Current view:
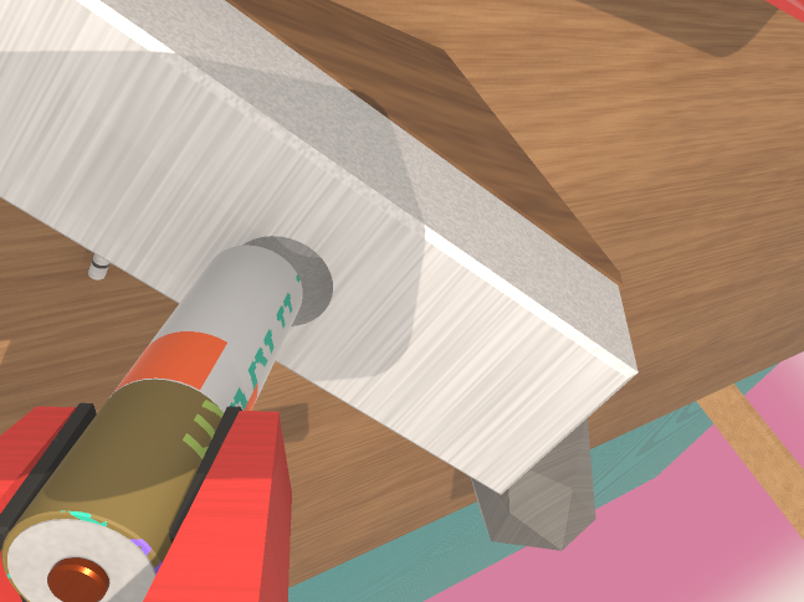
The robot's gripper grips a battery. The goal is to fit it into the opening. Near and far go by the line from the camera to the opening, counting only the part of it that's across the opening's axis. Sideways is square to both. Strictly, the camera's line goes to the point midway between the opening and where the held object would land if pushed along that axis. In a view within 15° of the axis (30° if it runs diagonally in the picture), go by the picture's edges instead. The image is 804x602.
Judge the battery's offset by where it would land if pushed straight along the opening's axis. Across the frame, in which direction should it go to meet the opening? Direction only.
right

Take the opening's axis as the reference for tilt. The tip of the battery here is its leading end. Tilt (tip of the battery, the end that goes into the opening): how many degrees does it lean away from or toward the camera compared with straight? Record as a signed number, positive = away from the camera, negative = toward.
2°
